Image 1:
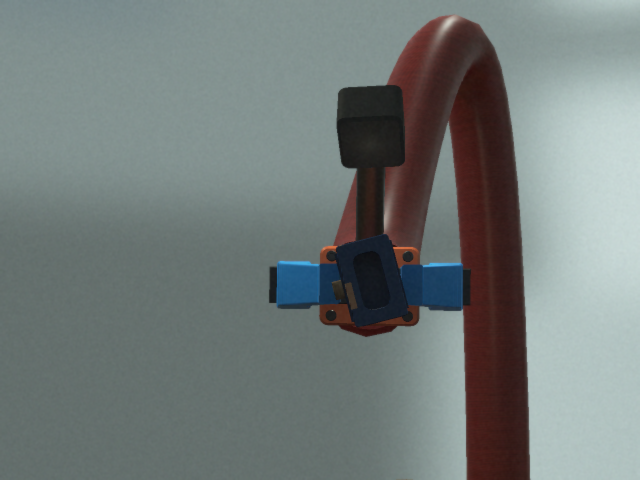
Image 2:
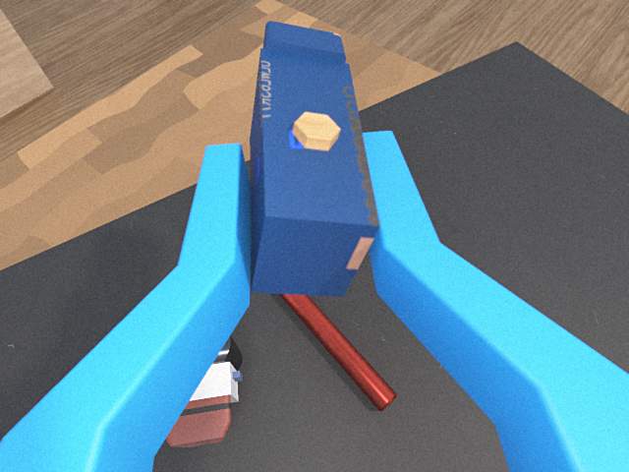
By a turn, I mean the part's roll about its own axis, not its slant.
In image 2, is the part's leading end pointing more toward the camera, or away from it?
Away

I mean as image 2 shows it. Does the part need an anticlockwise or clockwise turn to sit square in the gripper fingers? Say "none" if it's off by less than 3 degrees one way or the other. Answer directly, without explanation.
Anticlockwise

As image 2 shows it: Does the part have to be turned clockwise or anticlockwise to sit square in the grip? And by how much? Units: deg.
15 degrees anticlockwise

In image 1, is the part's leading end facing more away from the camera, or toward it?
Toward

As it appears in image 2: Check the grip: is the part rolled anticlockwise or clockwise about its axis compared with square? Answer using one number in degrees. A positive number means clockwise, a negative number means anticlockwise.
15

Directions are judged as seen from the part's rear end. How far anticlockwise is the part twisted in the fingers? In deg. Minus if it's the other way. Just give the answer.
-15
